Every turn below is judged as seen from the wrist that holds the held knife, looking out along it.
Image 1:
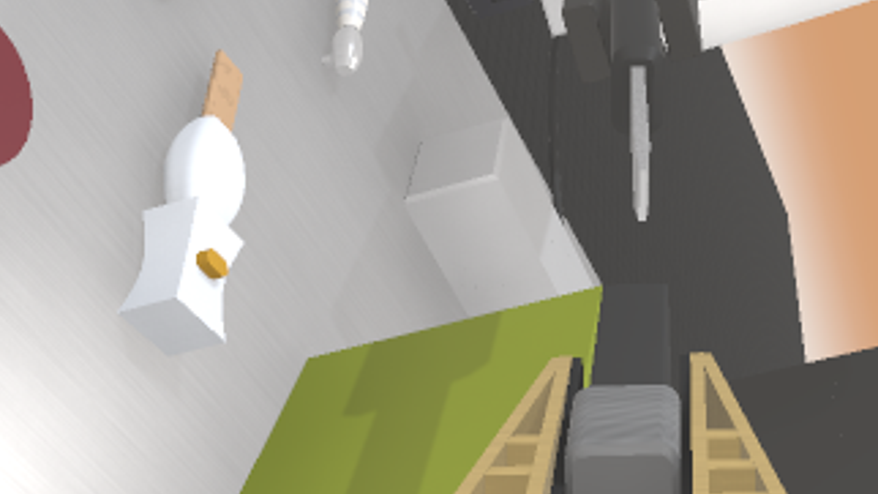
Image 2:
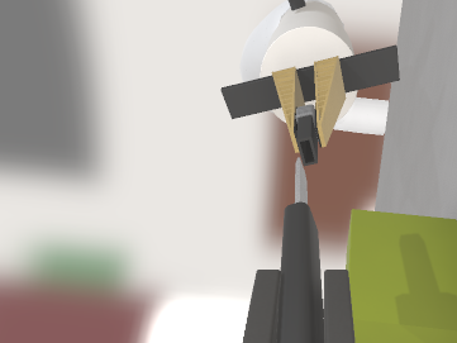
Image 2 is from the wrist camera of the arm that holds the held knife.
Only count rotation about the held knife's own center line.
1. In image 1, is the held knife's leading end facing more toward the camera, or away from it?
Toward
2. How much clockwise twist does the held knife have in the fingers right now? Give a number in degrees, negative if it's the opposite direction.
-16
